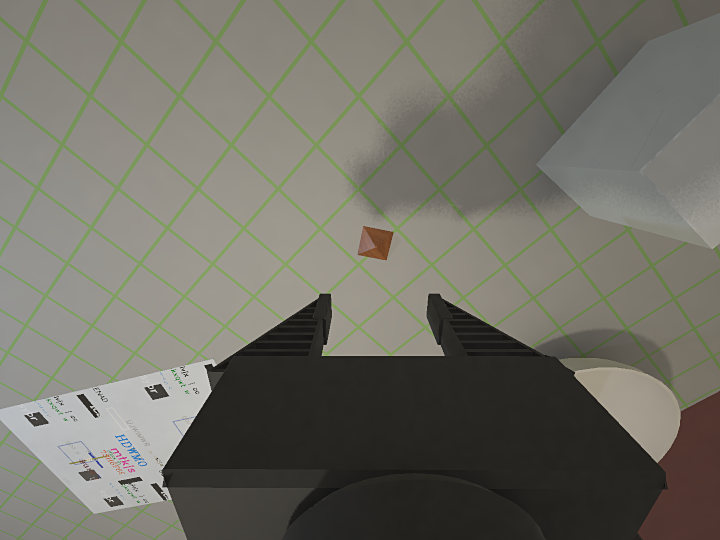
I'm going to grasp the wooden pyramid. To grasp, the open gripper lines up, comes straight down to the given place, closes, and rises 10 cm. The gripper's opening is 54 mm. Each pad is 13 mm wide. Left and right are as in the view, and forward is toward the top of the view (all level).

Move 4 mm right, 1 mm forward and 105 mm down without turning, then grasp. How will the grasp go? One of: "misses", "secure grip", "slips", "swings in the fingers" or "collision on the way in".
misses

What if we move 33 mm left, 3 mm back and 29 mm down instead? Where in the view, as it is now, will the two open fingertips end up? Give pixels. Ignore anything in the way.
(286, 288) and (368, 288)

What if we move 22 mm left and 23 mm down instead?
(300, 287) and (385, 287)

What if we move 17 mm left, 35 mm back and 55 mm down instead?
(318, 311) and (386, 311)

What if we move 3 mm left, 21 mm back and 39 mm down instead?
(334, 305) and (409, 305)

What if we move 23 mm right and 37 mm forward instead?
(372, 241) and (476, 241)

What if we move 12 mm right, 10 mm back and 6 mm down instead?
(353, 314) and (444, 314)

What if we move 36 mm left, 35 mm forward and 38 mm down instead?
(280, 229) and (364, 229)

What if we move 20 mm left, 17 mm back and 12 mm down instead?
(302, 320) and (388, 320)
